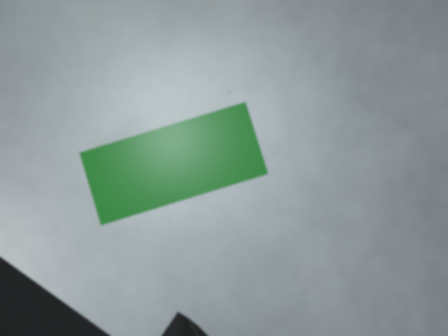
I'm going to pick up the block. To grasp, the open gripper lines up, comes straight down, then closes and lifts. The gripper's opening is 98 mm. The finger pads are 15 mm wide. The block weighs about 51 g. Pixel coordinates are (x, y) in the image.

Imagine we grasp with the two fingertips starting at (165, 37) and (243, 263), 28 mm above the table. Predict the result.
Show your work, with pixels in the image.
Way in: clear.
Between the pads: nothing. They close 3 mm short of it.
Answer: The fingers miss it, and close on air.
